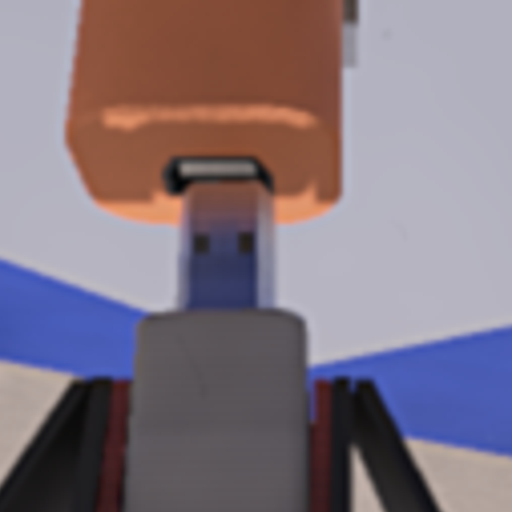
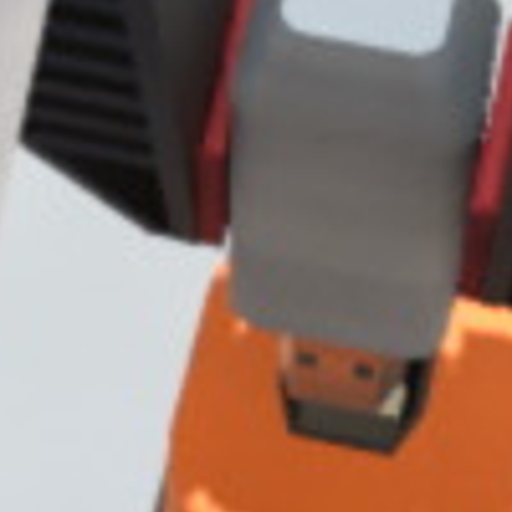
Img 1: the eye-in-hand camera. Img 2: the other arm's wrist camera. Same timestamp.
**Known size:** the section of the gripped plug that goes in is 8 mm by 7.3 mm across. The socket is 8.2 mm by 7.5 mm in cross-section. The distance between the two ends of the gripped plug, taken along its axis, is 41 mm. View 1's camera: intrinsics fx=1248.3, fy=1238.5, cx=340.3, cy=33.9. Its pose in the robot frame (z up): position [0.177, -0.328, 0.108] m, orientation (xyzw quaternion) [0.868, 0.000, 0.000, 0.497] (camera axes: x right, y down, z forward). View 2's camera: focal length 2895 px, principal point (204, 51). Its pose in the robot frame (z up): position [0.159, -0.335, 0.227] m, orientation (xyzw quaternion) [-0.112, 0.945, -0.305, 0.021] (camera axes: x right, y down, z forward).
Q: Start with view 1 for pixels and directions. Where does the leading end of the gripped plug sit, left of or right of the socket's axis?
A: Right
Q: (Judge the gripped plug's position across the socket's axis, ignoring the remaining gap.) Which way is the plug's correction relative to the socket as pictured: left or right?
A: Left
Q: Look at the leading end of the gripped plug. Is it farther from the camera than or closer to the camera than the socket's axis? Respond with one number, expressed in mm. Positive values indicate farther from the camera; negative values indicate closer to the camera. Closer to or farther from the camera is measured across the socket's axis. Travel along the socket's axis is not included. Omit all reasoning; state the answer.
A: 1
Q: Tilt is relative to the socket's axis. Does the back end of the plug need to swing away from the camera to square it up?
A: Yes
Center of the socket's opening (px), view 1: (217, 176)
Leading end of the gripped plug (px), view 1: (228, 198)
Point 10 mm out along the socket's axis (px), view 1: (211, 288)
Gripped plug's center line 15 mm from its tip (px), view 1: (224, 369)
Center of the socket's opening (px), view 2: (353, 385)
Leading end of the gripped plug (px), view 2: (343, 357)
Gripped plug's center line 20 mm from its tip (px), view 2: (355, 195)
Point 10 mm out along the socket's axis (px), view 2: (365, 306)
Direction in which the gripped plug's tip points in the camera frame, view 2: [0.00, 0.56, 0.83]
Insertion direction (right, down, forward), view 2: [-0.03, 0.58, 0.81]
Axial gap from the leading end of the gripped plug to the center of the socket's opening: 2 mm
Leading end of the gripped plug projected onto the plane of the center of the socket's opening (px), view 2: (341, 370)
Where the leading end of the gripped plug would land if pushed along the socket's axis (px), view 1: (229, 181)
